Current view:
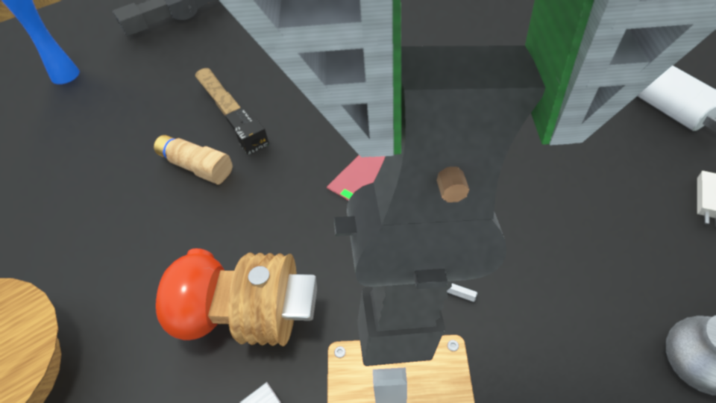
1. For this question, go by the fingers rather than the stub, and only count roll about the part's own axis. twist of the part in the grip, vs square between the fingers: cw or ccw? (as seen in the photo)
ccw

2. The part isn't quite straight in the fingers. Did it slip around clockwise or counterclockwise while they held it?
It slipped around counterclockwise, 5.4 degrees.

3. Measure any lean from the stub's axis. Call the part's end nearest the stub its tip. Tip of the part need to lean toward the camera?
No

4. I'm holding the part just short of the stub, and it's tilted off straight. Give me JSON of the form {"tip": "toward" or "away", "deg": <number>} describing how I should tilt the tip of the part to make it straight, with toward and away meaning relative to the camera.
{"tip": "away", "deg": 2.4}

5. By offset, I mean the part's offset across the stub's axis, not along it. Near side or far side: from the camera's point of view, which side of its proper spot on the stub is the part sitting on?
Near side

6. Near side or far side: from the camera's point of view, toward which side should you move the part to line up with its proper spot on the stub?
Far side

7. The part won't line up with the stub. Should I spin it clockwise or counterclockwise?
Spin it 5.3° clockwise.

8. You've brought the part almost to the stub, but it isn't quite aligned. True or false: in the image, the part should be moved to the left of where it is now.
True

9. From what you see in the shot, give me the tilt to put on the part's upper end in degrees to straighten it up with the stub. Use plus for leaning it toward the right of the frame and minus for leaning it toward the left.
-7.8°

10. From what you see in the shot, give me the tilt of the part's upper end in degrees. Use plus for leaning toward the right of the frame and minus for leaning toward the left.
7.8°
